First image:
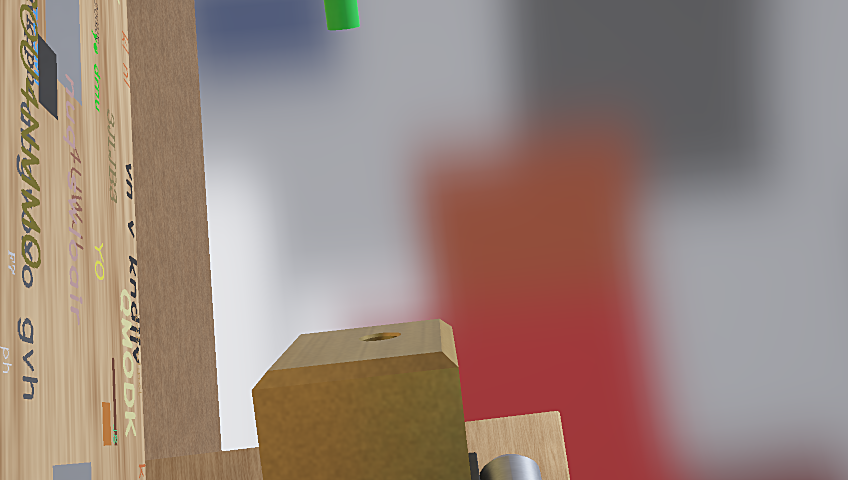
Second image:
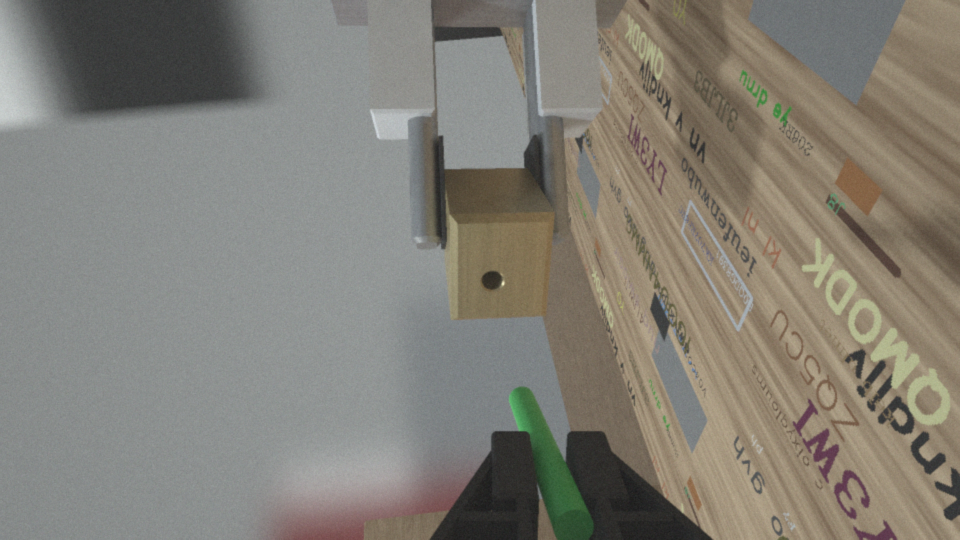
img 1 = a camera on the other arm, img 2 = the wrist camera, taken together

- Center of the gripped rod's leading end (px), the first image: [343, 27]
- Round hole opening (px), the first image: [379, 336]
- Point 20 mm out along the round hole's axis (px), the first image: [364, 212]
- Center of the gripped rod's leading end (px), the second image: [521, 398]
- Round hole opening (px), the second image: [492, 281]
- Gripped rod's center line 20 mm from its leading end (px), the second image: [540, 446]
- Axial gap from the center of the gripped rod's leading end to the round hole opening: 48.9 mm
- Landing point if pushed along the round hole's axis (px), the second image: [492, 282]
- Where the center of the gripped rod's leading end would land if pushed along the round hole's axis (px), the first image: [380, 336]

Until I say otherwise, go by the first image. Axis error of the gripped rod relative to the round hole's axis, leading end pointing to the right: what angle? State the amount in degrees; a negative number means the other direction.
0

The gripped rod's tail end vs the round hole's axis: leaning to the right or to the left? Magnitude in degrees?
0°

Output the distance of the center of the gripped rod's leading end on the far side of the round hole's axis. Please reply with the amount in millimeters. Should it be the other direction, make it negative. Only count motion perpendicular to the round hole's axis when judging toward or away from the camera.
0.3

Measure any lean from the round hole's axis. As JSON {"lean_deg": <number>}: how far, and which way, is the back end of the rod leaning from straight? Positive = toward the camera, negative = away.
{"lean_deg": 18}

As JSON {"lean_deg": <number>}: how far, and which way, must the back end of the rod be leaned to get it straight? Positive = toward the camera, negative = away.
{"lean_deg": -18}

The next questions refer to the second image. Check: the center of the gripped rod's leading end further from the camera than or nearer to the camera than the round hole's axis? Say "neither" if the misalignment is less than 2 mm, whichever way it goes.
neither
